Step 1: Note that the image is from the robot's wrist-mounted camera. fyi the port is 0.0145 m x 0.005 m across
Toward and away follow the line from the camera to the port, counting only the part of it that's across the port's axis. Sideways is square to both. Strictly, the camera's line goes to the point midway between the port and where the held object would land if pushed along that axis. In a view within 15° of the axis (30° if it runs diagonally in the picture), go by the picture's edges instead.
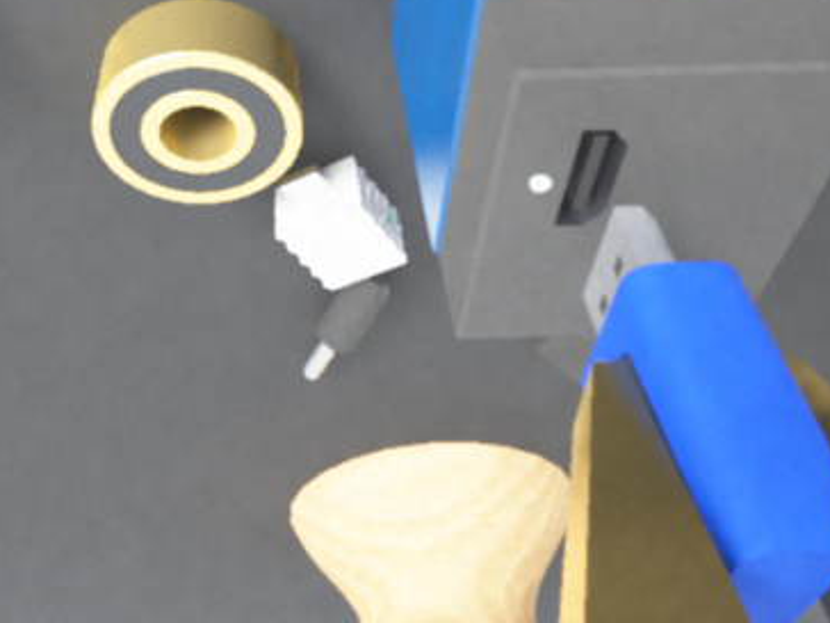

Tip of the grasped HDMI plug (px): [619, 250]
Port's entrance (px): [591, 180]
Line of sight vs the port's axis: 51°
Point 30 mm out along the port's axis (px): [711, 474]
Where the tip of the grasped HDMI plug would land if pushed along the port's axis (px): [602, 210]
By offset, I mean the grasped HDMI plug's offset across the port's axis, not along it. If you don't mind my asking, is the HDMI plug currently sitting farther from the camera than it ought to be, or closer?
farther
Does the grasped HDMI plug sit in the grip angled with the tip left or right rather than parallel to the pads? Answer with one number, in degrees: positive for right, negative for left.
0
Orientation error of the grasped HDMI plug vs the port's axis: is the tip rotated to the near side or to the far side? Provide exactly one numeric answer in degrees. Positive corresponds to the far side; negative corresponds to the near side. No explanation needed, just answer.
+1
